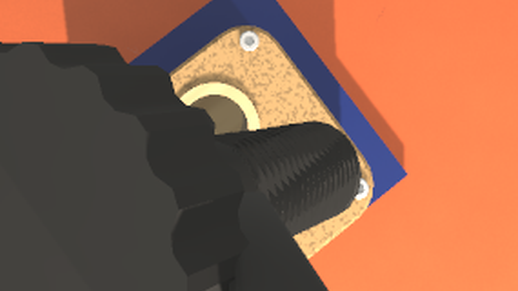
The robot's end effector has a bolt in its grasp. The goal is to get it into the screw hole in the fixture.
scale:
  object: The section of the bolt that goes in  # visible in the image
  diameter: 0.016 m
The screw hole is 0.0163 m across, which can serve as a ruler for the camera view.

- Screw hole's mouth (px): x=214, y=129
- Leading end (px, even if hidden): x=316, y=169

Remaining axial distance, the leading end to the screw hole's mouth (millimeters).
Unclear when looking along the axis: about 65 to 91 mm. A look from the side would help.
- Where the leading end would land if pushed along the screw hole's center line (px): x=286, y=137
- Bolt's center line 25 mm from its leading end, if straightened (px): x=333, y=187

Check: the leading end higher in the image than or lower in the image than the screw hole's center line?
Lower

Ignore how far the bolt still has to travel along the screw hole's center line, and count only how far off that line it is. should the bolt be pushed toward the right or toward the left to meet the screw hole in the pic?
toward the left

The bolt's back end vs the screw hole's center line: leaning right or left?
Left

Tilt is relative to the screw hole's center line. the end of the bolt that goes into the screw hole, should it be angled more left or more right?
left
